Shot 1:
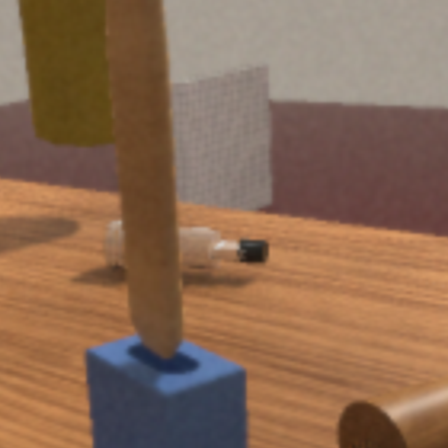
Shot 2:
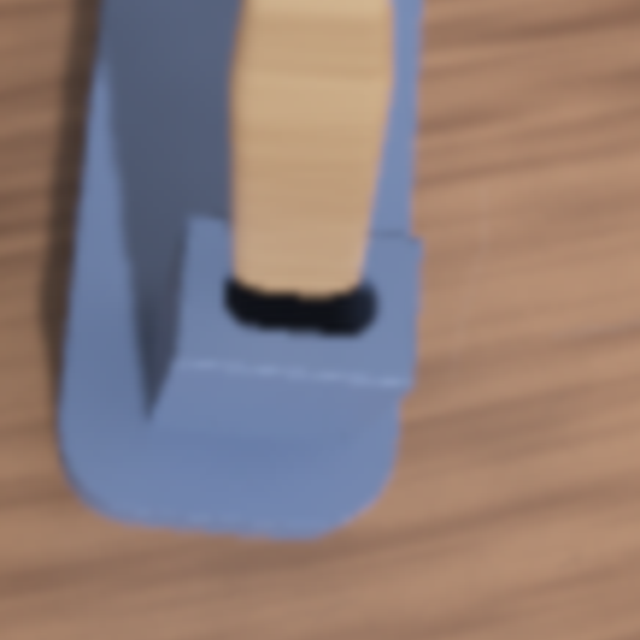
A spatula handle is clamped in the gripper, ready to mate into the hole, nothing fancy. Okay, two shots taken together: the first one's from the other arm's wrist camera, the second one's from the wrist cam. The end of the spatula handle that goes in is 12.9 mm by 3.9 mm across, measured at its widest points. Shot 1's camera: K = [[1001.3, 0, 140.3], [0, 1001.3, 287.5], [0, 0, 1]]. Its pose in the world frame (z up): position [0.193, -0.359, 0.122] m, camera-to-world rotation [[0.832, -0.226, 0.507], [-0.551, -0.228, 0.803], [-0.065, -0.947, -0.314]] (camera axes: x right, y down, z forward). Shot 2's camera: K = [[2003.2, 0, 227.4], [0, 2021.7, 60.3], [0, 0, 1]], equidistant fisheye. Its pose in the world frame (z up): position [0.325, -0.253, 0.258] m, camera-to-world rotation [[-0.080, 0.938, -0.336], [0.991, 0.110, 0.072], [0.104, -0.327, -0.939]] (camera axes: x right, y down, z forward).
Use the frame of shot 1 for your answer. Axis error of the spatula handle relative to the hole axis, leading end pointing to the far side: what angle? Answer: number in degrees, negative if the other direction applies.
8

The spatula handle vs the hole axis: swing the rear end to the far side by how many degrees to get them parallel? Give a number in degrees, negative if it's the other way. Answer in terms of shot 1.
8

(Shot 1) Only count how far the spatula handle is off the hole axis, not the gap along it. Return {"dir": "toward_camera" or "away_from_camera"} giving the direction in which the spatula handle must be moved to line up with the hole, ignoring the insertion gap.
{"dir": "away_from_camera"}

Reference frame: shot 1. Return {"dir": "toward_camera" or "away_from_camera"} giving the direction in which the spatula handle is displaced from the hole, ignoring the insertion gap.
{"dir": "toward_camera"}
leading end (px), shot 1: (158, 348)
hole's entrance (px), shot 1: (162, 357)
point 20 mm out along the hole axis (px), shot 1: (154, 243)
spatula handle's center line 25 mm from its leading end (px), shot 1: (148, 208)
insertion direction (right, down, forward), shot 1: [0.07, 0.95, 0.31]
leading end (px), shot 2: (295, 280)
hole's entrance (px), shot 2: (300, 298)
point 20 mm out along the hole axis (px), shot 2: (330, 252)
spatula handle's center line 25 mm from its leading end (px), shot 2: (302, 192)
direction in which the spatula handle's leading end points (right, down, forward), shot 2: [0.01, 0.41, 0.91]
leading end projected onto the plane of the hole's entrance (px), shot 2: (292, 285)
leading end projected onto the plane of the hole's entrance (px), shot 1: (159, 361)
